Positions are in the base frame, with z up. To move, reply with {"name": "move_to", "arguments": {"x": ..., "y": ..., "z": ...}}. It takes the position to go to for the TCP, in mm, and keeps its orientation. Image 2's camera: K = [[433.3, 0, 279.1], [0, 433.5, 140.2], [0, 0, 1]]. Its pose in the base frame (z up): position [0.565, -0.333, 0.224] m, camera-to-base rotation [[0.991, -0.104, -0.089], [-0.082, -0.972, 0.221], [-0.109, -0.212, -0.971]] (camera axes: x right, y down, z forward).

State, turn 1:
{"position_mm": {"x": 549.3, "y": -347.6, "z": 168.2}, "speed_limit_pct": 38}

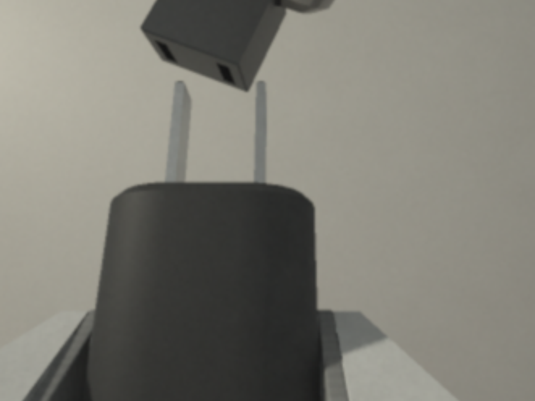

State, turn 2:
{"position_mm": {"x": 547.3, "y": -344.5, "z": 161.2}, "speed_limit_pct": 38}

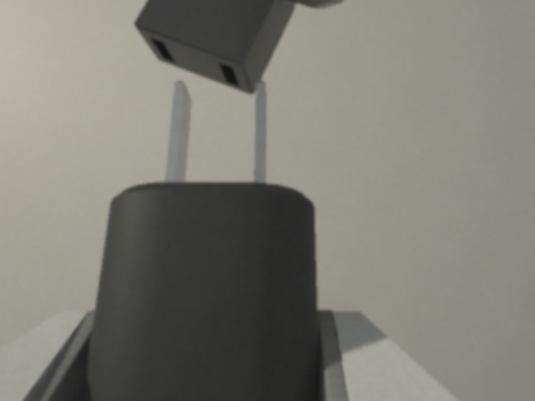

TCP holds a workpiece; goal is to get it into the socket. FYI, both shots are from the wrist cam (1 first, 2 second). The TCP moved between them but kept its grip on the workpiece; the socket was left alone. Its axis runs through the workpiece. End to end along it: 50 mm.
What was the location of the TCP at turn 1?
{"x": 549.3, "y": -347.6, "z": 168.2}
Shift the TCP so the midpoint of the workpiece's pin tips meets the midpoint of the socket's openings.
{"name": "move_to", "arguments": {"x": 542.7, "y": -338.8, "z": 160.1}}
